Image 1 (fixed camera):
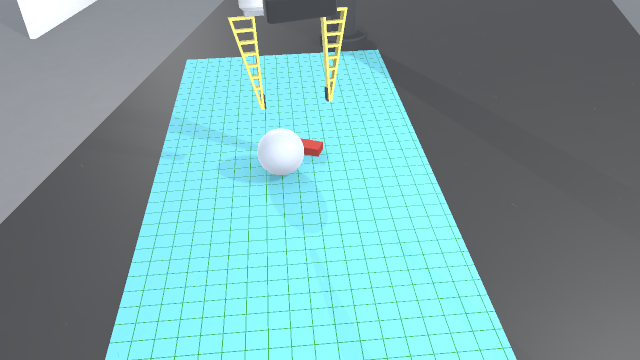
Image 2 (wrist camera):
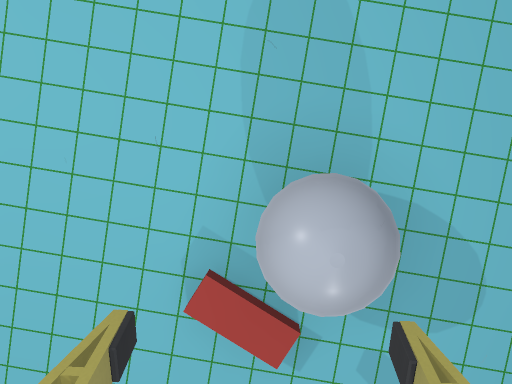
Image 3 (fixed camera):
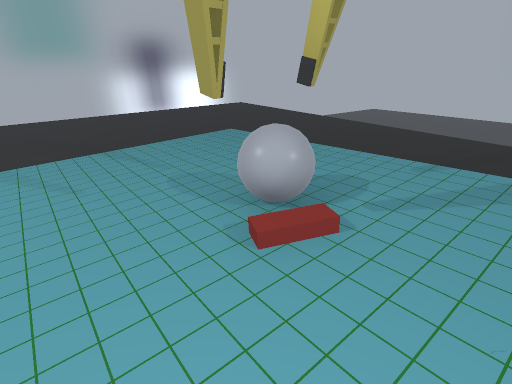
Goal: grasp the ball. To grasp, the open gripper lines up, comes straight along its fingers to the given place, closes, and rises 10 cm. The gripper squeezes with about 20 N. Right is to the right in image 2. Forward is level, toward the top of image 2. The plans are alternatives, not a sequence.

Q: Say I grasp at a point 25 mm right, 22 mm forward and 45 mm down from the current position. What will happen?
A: It's held firmly, and lifts cleanly.

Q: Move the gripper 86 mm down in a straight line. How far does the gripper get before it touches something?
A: About 32 mm

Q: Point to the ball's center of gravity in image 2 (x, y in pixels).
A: (326, 243)

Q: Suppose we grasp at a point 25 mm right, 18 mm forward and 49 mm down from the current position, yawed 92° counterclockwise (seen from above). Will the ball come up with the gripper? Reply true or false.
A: true

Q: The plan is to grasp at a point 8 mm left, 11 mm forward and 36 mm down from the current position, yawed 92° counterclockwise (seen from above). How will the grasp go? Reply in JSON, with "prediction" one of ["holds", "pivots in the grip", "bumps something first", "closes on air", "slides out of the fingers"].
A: {"prediction": "closes on air"}

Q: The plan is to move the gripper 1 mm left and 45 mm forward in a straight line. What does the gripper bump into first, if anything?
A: Nothing
